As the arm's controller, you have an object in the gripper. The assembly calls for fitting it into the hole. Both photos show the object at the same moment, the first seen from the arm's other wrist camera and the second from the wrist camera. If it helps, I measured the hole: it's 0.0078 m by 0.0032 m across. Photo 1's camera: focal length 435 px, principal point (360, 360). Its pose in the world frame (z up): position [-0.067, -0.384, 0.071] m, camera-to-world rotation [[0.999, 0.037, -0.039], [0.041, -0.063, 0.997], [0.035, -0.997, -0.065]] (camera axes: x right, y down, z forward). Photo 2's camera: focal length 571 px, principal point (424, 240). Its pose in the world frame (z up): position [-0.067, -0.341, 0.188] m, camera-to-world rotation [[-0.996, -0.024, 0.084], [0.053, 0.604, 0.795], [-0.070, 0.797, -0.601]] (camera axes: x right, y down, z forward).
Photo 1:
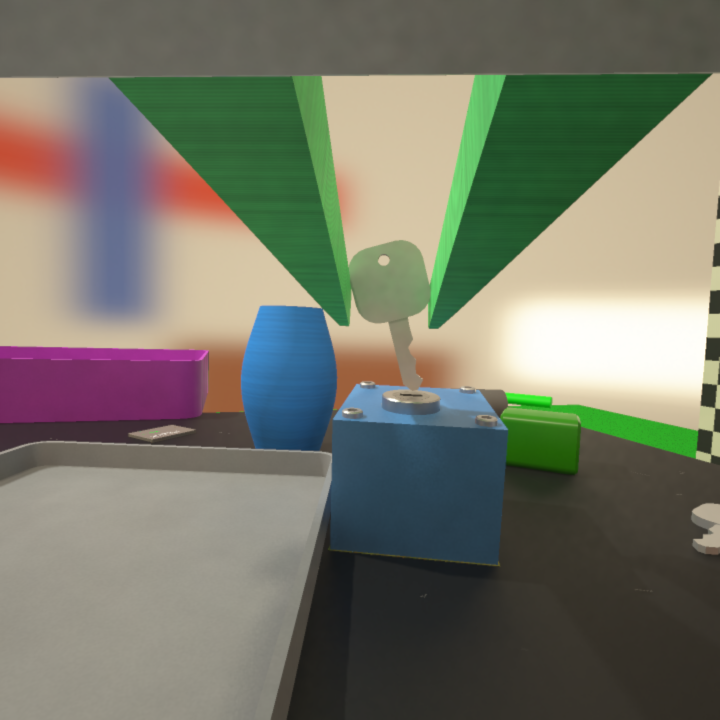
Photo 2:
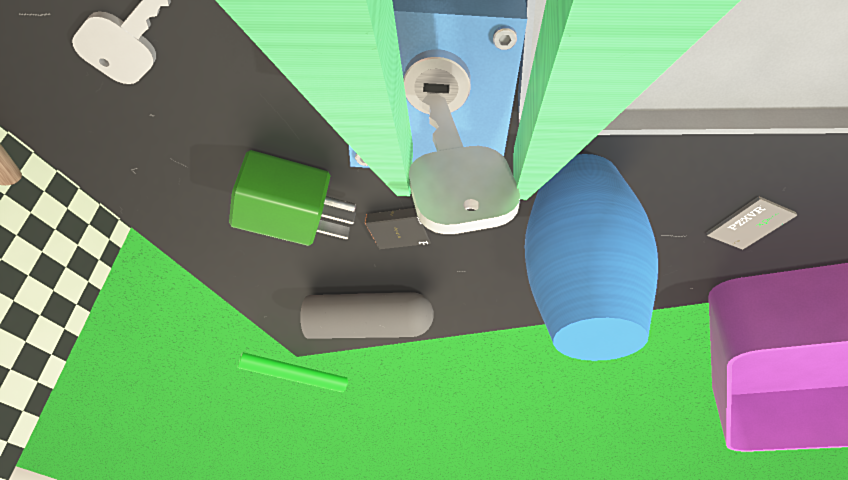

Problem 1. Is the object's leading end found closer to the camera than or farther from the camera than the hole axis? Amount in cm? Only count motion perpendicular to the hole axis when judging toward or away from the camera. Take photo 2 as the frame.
Farther, 0.2 cm

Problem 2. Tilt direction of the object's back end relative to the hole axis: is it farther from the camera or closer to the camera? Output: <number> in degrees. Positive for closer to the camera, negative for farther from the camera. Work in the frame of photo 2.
-1

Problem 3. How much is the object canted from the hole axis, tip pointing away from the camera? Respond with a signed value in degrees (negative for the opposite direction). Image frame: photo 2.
-1

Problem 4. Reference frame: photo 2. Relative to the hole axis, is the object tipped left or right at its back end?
Right

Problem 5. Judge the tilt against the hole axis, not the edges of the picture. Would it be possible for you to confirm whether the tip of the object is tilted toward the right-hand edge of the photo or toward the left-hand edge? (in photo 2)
It is tilted toward the left-hand edge.

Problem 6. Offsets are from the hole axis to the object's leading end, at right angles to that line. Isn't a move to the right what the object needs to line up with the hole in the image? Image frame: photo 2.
Yes
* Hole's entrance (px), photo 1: (411, 395)
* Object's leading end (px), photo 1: (415, 389)
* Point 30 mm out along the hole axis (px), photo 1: (414, 309)
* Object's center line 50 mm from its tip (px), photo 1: (381, 250)
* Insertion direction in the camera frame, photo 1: [-0.03, 0.99, 0.14]
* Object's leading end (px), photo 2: (431, 97)
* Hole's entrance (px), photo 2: (436, 88)
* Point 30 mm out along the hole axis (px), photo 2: (430, 153)
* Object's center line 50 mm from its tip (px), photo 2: (474, 220)
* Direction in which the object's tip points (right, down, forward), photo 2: [-0.21, -0.76, 0.62]
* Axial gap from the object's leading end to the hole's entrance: 0.2 cm
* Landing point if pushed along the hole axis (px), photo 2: (431, 94)
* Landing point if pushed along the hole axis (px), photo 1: (414, 394)

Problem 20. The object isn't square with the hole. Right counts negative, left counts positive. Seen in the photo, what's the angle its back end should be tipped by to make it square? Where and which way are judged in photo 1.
-16°

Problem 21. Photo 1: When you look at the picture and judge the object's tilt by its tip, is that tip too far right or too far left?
The tip is too far right.
